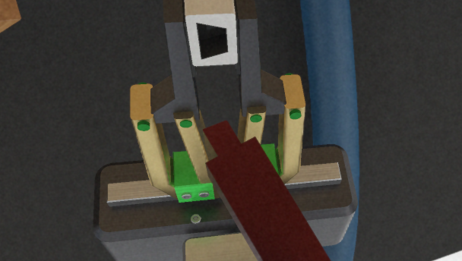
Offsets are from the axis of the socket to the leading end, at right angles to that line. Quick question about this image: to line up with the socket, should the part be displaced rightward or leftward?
It should be displaced rightward.

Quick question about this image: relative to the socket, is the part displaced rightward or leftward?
It's displaced leftward.

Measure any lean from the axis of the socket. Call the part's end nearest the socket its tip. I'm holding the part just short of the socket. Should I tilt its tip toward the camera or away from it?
Away from the camera.

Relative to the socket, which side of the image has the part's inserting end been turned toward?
Left

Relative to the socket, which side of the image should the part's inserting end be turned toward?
Right

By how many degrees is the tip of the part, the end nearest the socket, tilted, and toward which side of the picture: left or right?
24° to the left

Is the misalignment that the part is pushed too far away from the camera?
No

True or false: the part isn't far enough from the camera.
True

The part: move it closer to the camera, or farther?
Farther
